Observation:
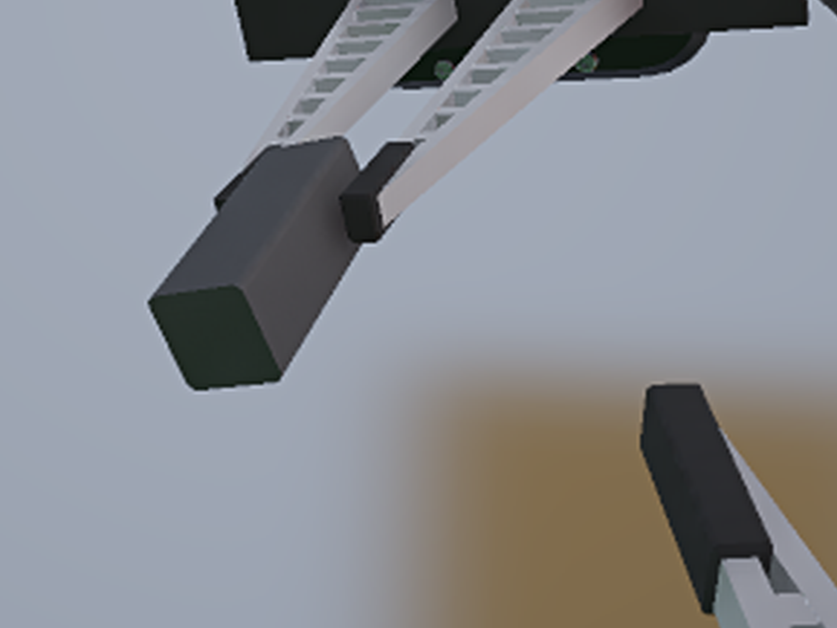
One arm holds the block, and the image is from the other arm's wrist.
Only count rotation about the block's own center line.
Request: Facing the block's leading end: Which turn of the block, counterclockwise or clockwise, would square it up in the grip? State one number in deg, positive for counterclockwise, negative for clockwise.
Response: -8
